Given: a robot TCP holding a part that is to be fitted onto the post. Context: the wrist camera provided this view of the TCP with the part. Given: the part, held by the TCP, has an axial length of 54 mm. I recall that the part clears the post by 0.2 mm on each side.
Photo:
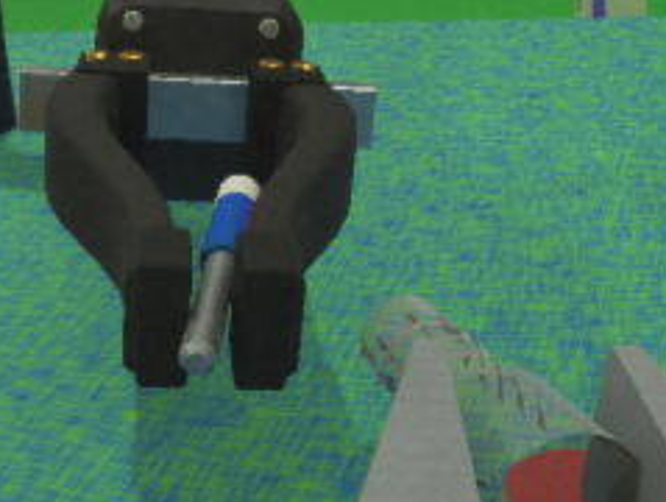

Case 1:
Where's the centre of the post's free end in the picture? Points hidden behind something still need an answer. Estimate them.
(197, 362)

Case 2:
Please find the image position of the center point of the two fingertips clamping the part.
(514, 417)

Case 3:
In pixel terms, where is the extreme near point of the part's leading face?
(403, 294)

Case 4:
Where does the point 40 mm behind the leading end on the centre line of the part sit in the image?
(510, 454)

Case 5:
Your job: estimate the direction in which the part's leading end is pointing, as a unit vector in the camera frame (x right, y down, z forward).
[-0.16, -0.07, 0.99]

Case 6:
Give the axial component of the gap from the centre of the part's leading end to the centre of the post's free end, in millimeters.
4 mm

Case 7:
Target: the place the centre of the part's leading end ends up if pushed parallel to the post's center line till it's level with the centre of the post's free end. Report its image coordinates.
(399, 322)

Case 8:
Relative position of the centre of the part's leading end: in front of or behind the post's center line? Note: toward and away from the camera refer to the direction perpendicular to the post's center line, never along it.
in front

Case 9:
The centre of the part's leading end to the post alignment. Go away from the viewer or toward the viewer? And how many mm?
away, 9 mm

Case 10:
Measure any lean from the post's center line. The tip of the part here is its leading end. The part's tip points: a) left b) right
a

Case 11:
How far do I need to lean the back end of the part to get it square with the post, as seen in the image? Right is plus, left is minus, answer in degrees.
-11°

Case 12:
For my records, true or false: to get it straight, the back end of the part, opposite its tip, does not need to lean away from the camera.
False

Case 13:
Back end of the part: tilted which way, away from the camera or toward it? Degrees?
Toward the camera, 11°
